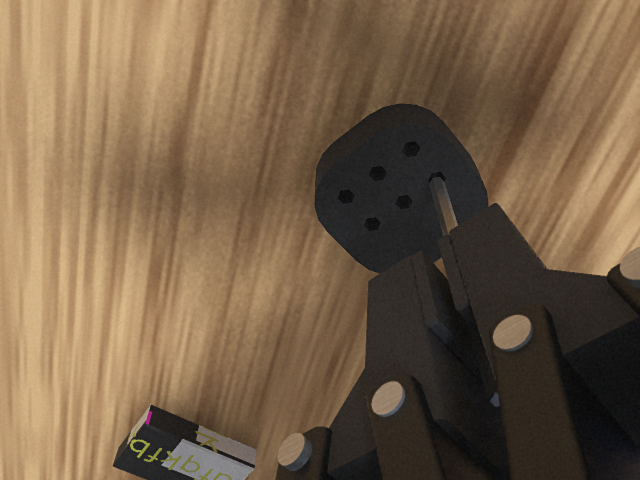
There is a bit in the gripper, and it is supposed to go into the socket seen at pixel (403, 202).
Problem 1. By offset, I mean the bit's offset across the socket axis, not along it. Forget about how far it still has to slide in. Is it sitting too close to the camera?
Yes

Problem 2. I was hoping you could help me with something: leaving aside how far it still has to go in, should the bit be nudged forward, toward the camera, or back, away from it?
back

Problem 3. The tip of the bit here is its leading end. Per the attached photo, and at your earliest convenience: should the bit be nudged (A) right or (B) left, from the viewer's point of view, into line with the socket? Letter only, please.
B
